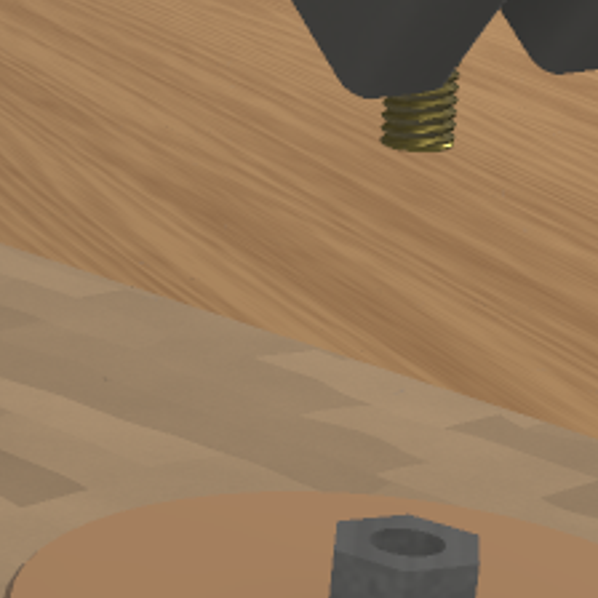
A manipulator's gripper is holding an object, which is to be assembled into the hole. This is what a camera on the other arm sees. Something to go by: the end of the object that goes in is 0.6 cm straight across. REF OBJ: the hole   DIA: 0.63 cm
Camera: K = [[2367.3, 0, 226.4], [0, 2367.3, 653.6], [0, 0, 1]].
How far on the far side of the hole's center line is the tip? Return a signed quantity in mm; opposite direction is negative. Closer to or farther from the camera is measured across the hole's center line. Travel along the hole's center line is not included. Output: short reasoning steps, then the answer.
Tip at (416, 144), hole at (407, 542)
Gap along the axis ≈ 30.9 mm
Pushed straight in, it lands at (378, 517)
Its miss has a component of 22.0 px further from the camera
Scale that way ≈ 4.17 px/mm
Offset = 22.0 / 4.17 = 5.3 mm
Final answer: 5.3
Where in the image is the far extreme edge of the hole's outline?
(408, 528)
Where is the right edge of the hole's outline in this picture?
(446, 546)
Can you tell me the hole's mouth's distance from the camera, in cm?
19.2 cm
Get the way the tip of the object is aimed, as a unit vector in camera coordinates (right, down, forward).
[-0.04, 0.91, 0.42]
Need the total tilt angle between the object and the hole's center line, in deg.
2°
